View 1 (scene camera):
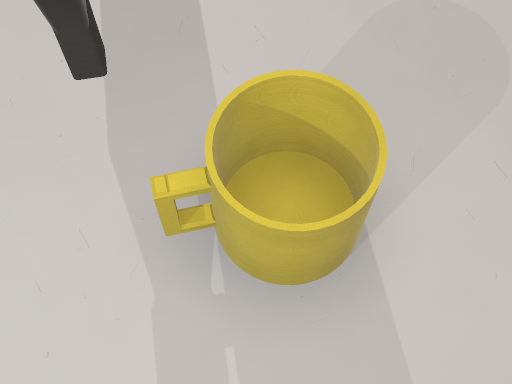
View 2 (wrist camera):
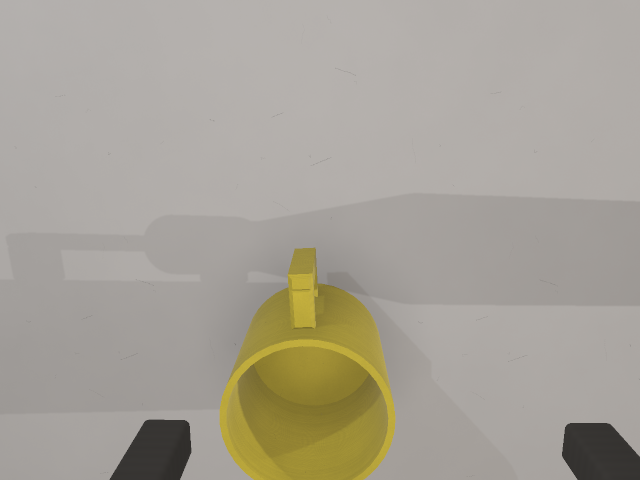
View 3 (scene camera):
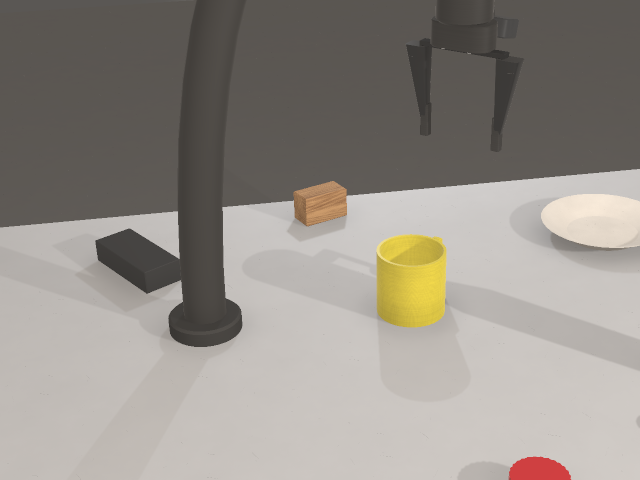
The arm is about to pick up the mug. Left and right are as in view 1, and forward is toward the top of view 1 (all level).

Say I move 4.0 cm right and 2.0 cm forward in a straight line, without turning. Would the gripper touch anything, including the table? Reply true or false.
false
